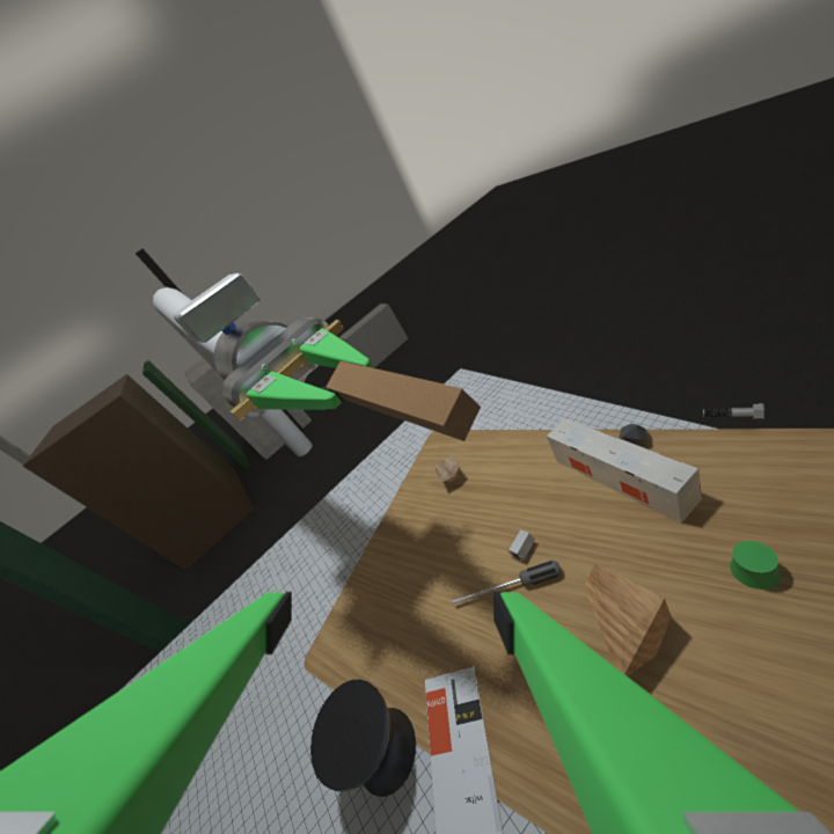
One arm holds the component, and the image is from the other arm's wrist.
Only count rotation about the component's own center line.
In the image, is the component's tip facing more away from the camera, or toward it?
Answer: Toward
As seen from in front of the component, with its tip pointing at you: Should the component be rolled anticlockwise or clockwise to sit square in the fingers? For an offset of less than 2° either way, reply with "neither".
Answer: Clockwise
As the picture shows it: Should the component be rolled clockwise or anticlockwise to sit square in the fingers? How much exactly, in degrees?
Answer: 20° clockwise
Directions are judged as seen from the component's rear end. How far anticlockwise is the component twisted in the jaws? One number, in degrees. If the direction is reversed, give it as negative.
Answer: -20
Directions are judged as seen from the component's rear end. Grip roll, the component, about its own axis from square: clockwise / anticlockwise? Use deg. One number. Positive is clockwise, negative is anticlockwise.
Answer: 20
